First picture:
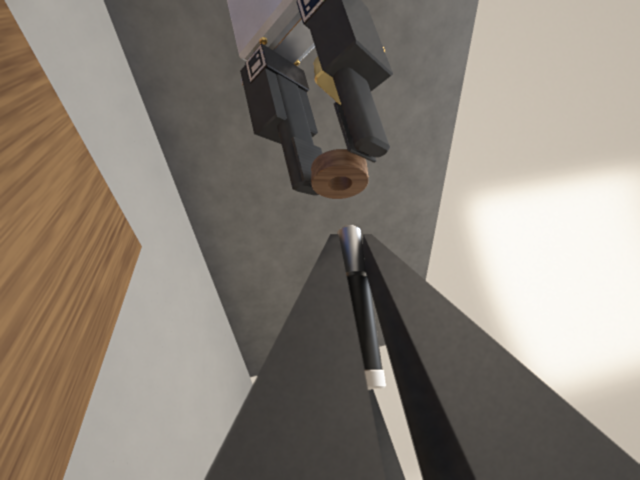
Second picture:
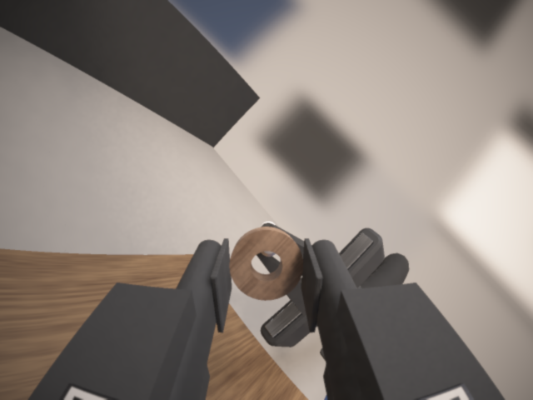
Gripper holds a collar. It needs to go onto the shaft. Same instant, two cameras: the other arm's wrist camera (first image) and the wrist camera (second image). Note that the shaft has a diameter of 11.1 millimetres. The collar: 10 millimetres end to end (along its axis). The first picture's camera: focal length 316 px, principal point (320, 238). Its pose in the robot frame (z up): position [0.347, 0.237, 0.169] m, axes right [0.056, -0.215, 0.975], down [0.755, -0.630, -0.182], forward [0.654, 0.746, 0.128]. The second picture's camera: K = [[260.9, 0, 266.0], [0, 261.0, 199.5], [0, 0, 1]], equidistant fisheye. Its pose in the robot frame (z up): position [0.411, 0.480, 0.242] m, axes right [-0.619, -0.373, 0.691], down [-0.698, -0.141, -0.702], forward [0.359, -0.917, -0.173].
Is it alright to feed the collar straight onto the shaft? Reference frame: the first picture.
No. Move the collar 1.4 mm to the right and 1.0 mm toward the viewer. Then push it straight on.
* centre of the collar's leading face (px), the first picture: (340, 183)
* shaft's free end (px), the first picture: (348, 228)
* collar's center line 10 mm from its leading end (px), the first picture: (338, 168)
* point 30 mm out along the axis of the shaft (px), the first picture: (342, 178)
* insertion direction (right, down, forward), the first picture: [0.06, 0.89, -0.46]
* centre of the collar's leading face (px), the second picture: (265, 260)
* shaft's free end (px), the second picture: (269, 247)
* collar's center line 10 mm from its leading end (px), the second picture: (266, 266)
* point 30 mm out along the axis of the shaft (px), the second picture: (269, 261)
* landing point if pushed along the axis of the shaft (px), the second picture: (265, 247)
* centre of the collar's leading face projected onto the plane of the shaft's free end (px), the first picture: (345, 229)
